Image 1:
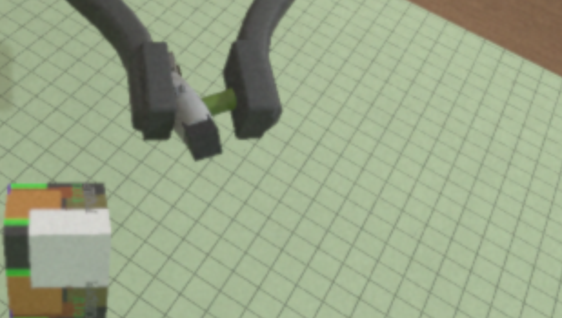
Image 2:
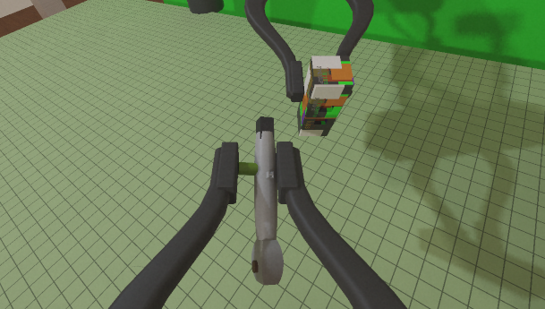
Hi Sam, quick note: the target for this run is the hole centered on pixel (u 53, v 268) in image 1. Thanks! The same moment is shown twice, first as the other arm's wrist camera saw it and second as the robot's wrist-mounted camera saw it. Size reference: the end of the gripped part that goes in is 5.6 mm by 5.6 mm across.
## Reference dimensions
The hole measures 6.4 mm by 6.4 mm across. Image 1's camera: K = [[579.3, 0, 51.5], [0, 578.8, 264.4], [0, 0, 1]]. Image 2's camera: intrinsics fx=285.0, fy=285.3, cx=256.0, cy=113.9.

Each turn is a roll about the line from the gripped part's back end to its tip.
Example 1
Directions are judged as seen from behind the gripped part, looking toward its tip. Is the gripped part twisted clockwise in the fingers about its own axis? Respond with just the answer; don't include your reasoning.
Yes
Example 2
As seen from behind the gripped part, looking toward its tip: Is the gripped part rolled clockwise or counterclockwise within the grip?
Clockwise
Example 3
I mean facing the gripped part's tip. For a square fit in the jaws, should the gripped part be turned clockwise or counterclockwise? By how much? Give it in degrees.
Clockwise, 17°
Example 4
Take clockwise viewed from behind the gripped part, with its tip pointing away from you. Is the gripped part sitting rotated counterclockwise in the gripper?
No
